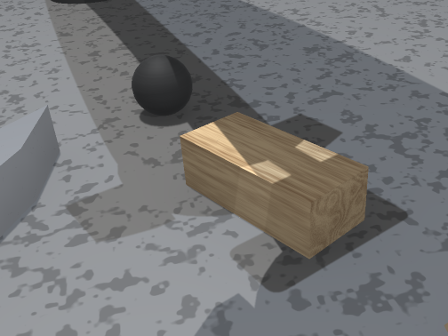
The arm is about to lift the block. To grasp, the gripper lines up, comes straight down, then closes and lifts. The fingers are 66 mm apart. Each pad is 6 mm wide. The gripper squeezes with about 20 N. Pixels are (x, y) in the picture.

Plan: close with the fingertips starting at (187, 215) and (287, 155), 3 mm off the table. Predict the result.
It's held firmly, and lifts cleanly.
